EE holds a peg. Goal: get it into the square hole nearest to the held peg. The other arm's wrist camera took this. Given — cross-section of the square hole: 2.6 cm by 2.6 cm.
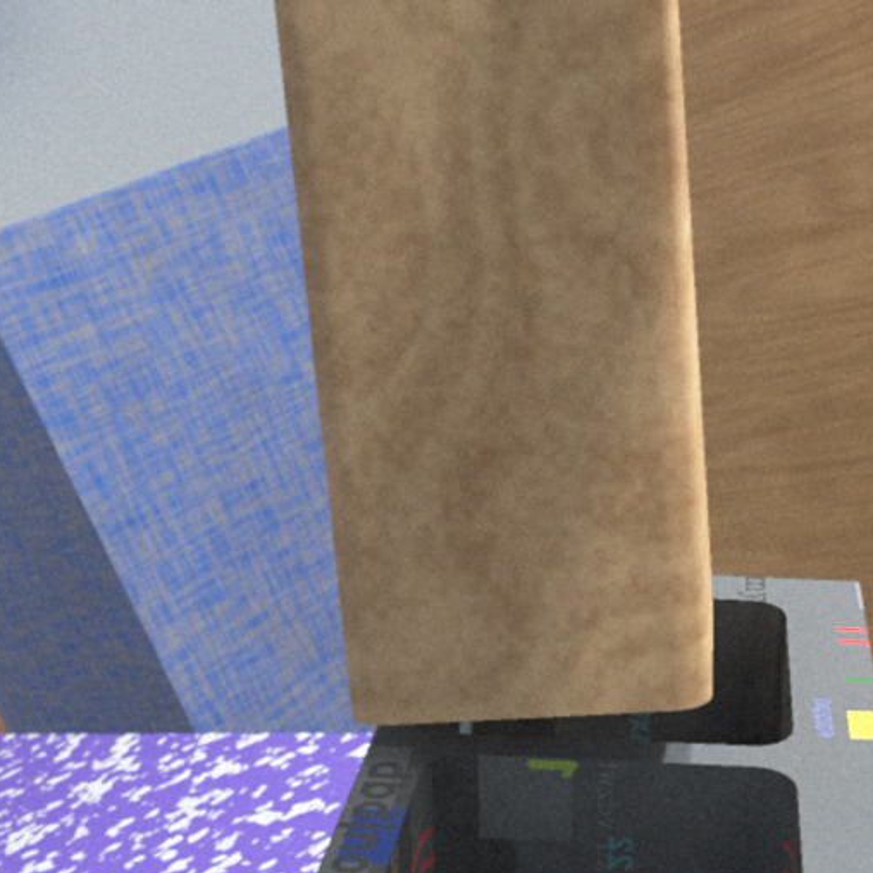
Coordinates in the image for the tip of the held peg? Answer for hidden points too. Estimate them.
[546, 659]
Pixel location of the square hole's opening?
[625, 661]
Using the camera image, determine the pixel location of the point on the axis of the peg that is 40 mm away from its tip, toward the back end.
[501, 114]
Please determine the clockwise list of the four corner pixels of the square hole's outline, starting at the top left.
[483, 588], [785, 601], [795, 748], [433, 732]
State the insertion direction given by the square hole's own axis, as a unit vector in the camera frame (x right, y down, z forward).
[-0.04, 0.94, 0.35]
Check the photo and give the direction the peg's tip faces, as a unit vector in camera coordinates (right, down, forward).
[0.06, 0.97, 0.23]
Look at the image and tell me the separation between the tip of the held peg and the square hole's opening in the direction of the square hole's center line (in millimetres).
2.9 mm
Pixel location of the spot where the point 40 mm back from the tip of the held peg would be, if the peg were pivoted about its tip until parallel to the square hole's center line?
[550, 119]
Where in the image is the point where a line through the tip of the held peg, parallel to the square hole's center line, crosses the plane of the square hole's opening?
[545, 694]
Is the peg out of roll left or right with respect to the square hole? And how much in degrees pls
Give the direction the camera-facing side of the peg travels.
0°
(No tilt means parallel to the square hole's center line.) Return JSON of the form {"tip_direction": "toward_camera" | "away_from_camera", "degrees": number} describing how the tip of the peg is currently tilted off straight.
{"tip_direction": "toward_camera", "degrees": 7}
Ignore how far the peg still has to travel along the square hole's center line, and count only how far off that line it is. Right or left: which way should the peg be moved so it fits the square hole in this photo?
right
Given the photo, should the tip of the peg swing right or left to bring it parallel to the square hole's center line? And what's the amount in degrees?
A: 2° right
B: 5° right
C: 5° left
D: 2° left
C
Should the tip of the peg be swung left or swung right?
It should be swung left.
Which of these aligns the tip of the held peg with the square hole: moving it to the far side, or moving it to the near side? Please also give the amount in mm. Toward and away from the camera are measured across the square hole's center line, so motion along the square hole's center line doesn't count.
Far side, 5.8 mm
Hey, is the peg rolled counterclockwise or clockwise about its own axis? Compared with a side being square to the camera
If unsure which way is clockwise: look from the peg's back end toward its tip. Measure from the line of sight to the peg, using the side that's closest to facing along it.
Clockwise
